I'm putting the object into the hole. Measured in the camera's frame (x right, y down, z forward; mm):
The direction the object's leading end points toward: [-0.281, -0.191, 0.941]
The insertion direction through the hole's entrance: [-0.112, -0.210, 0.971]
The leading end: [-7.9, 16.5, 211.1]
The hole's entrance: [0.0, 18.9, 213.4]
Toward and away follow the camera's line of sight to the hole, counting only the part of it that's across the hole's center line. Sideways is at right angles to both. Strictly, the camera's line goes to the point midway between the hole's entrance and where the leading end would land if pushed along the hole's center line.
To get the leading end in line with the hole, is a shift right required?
yes
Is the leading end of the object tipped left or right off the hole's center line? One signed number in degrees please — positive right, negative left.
-10
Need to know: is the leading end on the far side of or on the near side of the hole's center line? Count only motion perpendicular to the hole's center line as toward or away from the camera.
near side
